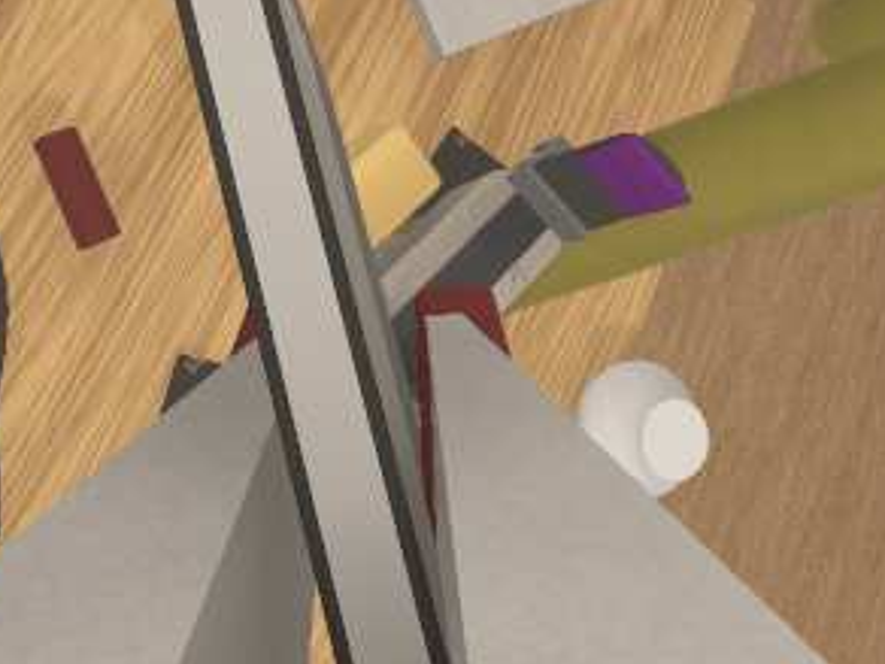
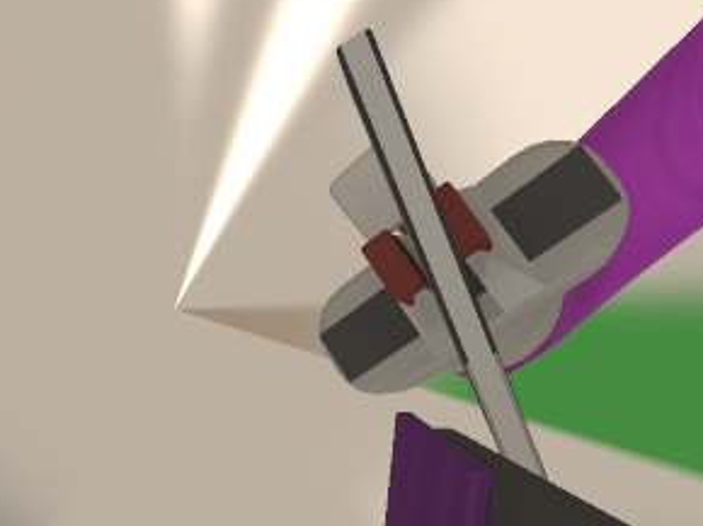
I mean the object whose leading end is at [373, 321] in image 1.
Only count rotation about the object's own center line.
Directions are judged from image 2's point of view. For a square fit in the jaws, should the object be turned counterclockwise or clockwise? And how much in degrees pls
Counterclockwise, 13°
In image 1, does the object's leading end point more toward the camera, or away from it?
Away
